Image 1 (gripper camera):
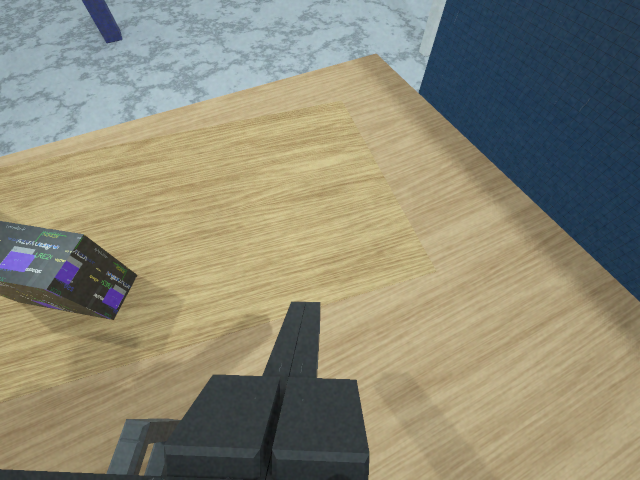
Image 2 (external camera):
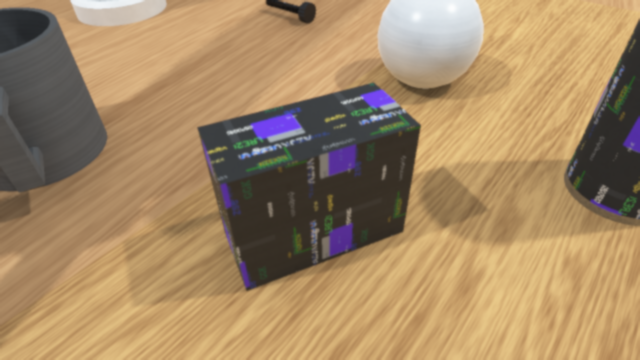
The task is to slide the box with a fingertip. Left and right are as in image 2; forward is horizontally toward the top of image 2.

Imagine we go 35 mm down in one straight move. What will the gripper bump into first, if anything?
Nothing
